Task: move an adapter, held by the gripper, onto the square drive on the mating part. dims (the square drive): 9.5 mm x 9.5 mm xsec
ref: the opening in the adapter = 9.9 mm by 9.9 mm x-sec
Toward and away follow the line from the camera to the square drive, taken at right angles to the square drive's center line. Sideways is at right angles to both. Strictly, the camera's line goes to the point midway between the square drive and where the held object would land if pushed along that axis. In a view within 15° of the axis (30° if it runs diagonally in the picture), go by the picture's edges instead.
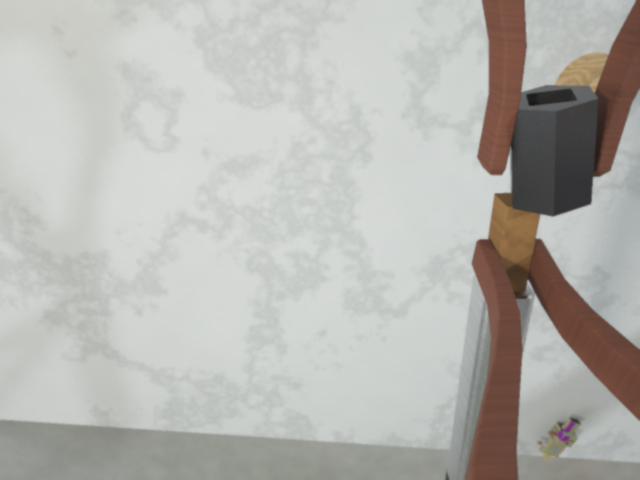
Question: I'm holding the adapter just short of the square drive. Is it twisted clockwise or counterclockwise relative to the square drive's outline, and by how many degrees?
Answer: Clockwise, 19 degrees.
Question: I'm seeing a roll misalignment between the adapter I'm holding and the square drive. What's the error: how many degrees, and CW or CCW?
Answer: 19° CW
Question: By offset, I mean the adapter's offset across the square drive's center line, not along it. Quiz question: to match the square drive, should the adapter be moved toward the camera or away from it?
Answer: Away from it
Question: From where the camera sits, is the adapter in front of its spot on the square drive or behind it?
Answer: in front
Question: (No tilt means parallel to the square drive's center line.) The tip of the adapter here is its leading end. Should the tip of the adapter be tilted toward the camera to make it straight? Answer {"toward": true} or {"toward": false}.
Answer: {"toward": true}
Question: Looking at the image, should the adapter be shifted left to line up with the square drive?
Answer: Yes
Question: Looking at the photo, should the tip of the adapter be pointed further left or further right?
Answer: It should be pointed further left.
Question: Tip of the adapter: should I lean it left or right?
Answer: Left.
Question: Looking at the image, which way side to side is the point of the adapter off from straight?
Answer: Right
